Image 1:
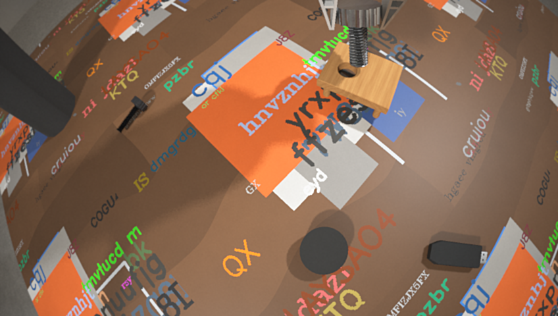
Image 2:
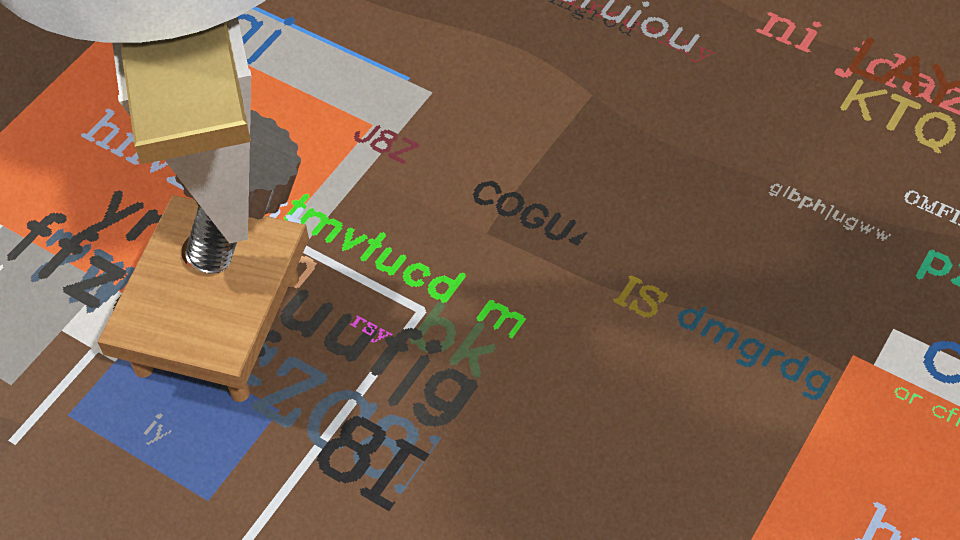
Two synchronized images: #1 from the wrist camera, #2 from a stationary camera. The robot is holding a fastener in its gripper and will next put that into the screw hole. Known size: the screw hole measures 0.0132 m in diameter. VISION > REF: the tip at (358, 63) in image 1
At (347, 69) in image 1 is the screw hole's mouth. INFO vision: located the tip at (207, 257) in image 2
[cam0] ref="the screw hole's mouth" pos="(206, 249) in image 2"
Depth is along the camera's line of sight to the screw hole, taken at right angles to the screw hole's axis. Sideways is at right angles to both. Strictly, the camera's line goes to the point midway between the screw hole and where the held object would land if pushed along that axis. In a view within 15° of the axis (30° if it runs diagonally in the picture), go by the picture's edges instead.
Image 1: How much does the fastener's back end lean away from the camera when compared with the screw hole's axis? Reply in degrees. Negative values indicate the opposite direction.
20
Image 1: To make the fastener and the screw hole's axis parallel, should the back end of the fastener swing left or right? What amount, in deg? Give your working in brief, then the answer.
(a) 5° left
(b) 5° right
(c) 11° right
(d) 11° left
Tip at (358, 63)
30 mm back along its center line: (357, 19)
If it were straight, that would be at (366, 29)
The difference has a component of 10.2 px left
At about 1.78 px/mm, that's 10.2 / 1.78 = 5.7 mm
Its back end leans asin(5.7 / 30) = 11° that way, so its tip points right
So: c
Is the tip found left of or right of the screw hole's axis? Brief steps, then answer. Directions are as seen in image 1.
Tip at (358, 63), screw hole at (347, 69)
Gap along the axis ≈ 5.4 mm
Pushed straight in, it lands at (357, 69)
Its miss has a component of 9.5 px right
Scale that way ≈ 1.54 px/mm
Offset = 9.5 / 1.54 = 6.2 mm
So: right
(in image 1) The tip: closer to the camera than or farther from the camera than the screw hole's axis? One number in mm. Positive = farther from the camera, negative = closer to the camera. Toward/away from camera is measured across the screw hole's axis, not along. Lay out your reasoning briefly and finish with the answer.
Image 1: tip at (358, 63), screw hole at (347, 69)
Image 2: tip at (207, 257), screw hole at (206, 249)
Let g be the gap along the axis, d the offset away from image 1's camera, and s the offset to the right in image 1
s ≈ 6.2 mm
In image 1 it looks 5.4 mm out along the axis: 0.64 g + 0.77 d - 0.02 s = 5.4
In image 2 it looks -2.1 mm out along the axis: 0.6 g - 0.35 d - 0.72 s = -2.1
Solving: g = 5.5 mm, d = 2.6 mm
So: 2.6
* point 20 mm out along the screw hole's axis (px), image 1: (351, 48)
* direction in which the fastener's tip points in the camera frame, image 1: [0.18, 0.67, 0.72]
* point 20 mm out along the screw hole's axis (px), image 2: (191, 203)
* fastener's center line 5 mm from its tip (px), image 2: (211, 244)
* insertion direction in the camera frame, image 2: [0.02, 0.57, 0.82]
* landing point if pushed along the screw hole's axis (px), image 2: (211, 269)
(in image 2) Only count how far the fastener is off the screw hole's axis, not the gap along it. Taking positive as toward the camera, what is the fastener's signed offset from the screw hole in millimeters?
+6.7 mm
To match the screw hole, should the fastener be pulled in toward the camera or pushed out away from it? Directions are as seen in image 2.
Pushed out
